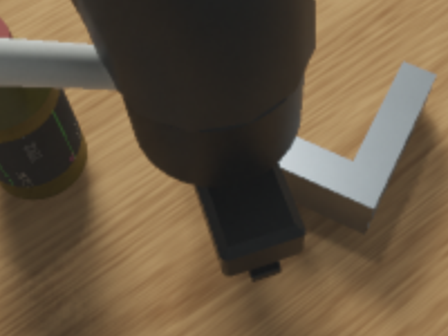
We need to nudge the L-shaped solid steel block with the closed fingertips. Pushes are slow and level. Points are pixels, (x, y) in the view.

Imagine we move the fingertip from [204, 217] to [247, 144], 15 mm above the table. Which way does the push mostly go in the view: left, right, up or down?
up

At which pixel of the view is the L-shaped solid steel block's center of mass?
[346, 155]

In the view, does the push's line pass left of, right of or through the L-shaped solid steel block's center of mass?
Left of it

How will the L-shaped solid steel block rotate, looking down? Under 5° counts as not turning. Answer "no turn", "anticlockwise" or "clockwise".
clockwise
